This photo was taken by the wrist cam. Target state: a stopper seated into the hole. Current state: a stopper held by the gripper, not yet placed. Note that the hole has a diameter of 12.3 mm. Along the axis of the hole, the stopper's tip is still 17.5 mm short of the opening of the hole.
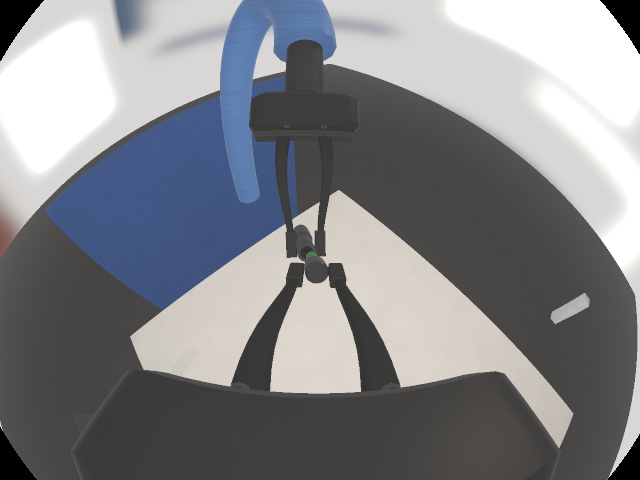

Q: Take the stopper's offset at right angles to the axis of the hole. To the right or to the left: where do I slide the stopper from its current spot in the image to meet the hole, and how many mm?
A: To the left, 2.9 mm
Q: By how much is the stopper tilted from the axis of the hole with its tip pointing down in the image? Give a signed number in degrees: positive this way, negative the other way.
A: 0
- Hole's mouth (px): [306, 252]
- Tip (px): [311, 257]
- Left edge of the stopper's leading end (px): [305, 257]
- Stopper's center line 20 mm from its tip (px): [313, 263]
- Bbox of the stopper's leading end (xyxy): [305, 251, 317, 262]
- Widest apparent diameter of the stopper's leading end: 12 px
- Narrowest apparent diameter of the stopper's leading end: 11 px
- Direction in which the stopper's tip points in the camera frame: [-0.14, -0.20, 0.97]
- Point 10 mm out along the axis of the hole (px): [307, 255]
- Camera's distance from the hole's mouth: 21.5 cm
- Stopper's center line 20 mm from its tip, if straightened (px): [313, 263]
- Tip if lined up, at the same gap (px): [308, 257]
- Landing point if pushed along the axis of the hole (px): [309, 252]
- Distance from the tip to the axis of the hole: 0.0029 m
